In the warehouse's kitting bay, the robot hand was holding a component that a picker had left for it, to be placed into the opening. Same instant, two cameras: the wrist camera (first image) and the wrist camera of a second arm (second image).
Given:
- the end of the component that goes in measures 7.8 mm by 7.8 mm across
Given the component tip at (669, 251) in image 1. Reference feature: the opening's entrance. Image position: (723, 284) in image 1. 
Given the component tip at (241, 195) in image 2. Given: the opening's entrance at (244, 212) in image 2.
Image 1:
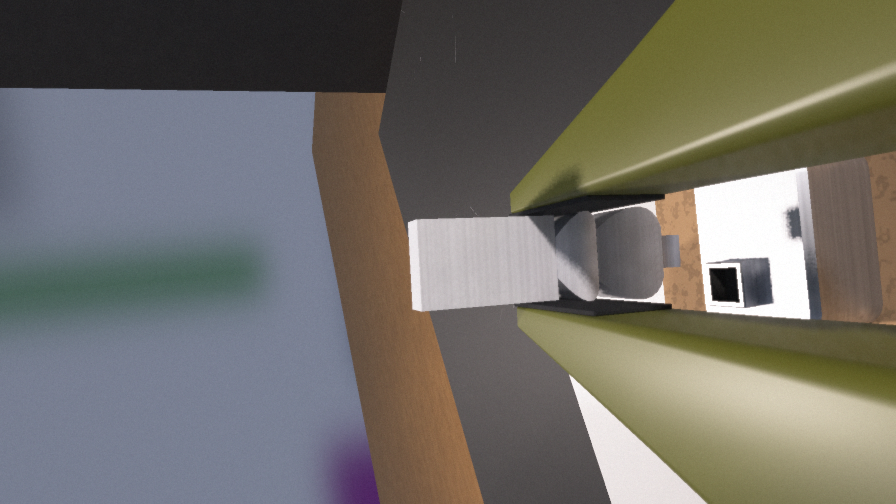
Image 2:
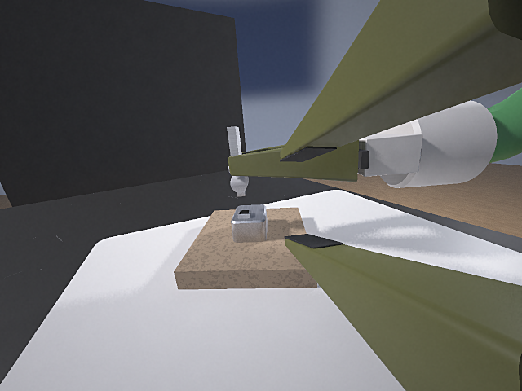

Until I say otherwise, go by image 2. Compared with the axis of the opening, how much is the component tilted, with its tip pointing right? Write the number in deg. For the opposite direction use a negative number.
+1.5

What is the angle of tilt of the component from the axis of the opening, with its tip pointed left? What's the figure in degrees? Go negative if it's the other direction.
-1.5

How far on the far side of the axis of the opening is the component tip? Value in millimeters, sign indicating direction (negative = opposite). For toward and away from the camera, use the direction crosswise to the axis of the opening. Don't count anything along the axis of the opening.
+10.2

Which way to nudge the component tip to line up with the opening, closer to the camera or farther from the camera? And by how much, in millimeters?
closer, 10.2 mm

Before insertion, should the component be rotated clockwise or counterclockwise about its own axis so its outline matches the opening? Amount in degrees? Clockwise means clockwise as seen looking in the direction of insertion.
0.0 degrees

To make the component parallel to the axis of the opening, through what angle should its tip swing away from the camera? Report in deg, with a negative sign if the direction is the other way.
+2.7
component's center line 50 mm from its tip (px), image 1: (483, 261)
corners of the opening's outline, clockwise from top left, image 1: (708, 267), (736, 267), (740, 303), (711, 301)
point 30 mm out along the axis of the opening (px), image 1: (627, 298)
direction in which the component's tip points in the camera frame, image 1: [0.95, -0.05, 0.32]
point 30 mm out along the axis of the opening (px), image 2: (241, 182)
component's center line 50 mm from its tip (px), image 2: (235, 144)
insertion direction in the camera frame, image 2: [0.06, 0.94, 0.33]
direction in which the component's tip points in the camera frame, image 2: [0.10, 0.95, 0.28]
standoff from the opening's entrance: 14.0 mm
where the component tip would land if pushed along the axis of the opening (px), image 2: (243, 208)
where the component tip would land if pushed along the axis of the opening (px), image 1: (712, 246)
